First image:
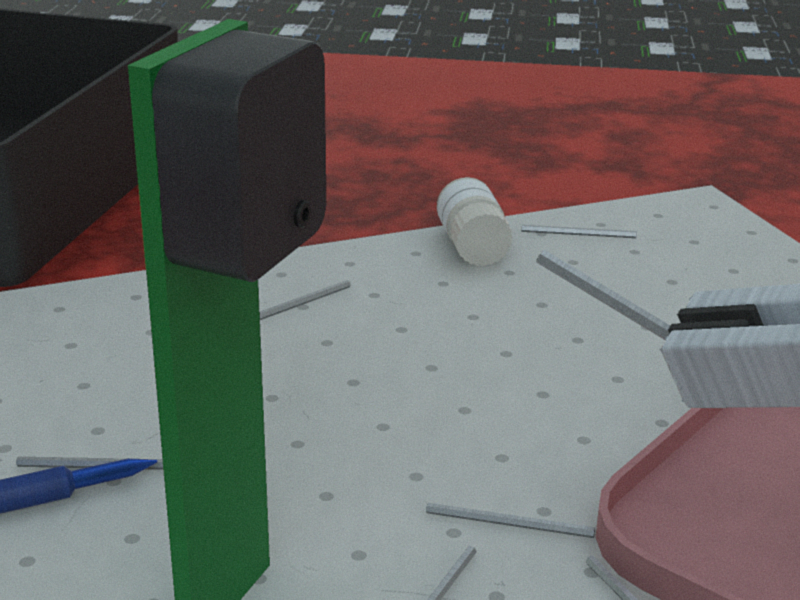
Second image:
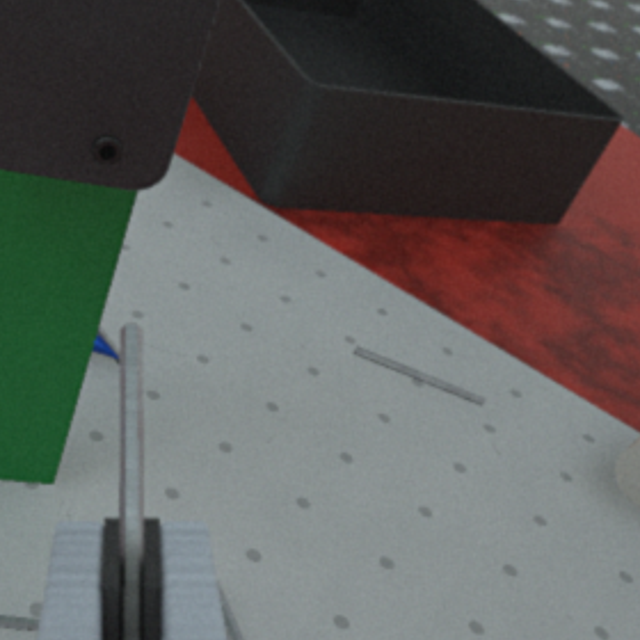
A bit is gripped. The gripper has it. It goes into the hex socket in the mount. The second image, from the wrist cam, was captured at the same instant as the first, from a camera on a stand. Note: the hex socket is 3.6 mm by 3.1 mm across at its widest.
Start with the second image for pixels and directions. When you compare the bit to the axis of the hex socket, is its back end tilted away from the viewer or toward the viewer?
Away
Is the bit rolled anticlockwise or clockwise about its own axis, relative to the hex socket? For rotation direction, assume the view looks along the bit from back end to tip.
Anticlockwise
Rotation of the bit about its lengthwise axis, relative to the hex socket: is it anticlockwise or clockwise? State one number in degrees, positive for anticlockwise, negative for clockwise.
15.0
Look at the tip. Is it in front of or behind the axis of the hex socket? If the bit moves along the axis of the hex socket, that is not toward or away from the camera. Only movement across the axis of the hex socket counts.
In front
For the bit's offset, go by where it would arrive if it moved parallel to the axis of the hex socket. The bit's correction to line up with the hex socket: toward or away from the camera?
Away
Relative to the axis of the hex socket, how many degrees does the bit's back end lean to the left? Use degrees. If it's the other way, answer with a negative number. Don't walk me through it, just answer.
8.0
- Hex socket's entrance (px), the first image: (305, 214)
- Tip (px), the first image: (539, 255)
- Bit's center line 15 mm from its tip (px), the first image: (602, 293)
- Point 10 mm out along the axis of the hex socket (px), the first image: (345, 222)
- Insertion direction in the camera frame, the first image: [-0.91, -0.21, 0.36]
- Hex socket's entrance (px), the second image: (107, 152)
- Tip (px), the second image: (131, 327)
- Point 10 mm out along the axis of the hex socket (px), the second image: (112, 180)
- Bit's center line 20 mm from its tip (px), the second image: (131, 457)
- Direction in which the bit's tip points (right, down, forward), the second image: [0.00, -0.88, 0.47]
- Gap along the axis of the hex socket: 55.7 mm
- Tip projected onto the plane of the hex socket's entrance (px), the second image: (101, 138)
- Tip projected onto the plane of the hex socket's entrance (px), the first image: (301, 206)
